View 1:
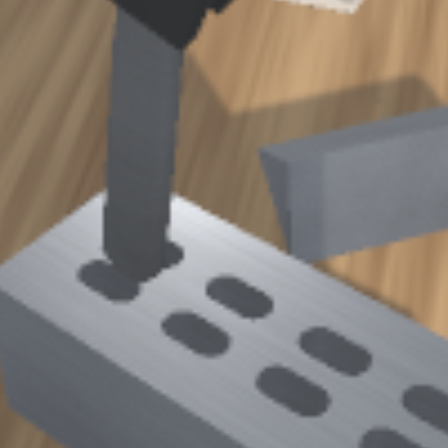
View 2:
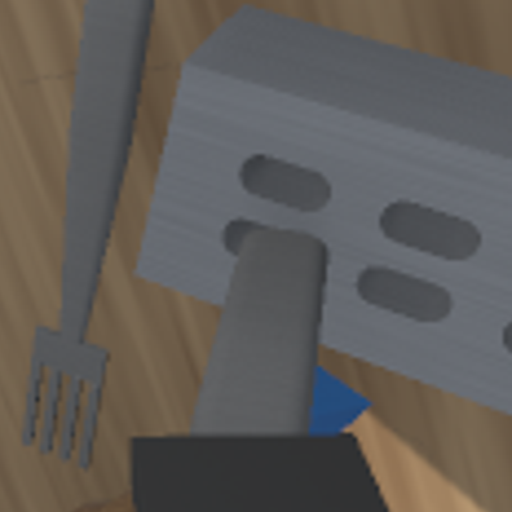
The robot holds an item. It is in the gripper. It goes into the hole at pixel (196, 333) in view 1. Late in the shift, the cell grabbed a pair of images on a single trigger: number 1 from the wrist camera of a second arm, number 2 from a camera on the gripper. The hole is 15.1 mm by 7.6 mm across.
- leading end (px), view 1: (132, 270)
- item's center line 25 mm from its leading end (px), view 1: (139, 174)
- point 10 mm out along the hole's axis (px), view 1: (192, 293)
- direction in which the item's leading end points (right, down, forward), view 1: [-0.08, 0.84, 0.53]
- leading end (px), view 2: (286, 240)
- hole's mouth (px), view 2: (403, 294)
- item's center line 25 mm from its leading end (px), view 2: (271, 313)
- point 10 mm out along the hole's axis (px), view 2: (393, 325)
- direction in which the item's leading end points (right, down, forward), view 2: [0.32, -0.43, 0.85]
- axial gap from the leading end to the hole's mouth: 1.9 mm
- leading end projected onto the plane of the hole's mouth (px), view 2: (288, 235)
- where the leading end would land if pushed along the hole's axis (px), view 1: (133, 278)

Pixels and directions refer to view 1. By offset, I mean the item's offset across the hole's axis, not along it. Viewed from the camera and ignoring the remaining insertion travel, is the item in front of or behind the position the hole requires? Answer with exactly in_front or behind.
behind

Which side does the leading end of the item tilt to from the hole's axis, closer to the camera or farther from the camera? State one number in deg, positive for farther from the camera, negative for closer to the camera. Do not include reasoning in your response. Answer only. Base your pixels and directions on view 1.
3

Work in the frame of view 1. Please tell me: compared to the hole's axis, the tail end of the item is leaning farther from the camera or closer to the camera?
closer

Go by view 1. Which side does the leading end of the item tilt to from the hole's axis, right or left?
left

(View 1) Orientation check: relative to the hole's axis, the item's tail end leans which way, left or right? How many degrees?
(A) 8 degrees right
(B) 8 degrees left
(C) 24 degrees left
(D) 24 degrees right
A

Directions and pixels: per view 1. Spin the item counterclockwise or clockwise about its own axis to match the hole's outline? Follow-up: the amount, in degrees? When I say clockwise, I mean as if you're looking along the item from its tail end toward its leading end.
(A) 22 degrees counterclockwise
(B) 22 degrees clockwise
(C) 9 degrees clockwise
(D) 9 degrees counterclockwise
C

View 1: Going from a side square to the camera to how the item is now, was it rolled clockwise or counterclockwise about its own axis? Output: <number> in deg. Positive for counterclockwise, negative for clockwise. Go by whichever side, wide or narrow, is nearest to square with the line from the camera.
-33

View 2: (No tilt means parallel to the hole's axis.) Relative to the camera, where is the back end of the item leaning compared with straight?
Toward the camera

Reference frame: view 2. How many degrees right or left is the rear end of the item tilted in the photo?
8° right.
